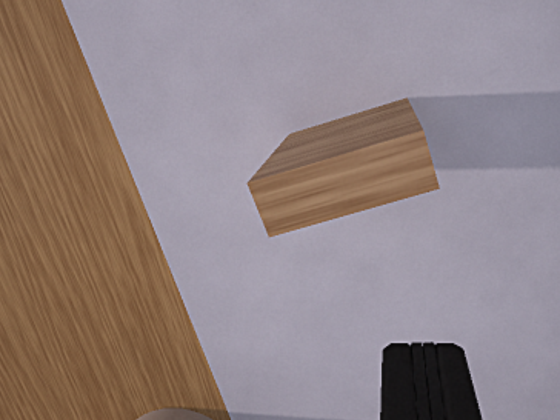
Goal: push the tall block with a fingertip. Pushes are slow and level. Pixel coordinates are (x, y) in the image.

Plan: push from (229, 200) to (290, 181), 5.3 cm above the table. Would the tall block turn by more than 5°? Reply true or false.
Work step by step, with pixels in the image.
In the image, it goes mostly right.
The center of mass is at (349, 155). Projected to the push's height, it's at (347, 165).
The push's line passes through the center of mass.
Pushing right, through the center of mass, slides it with almost no turn.
Answer: false
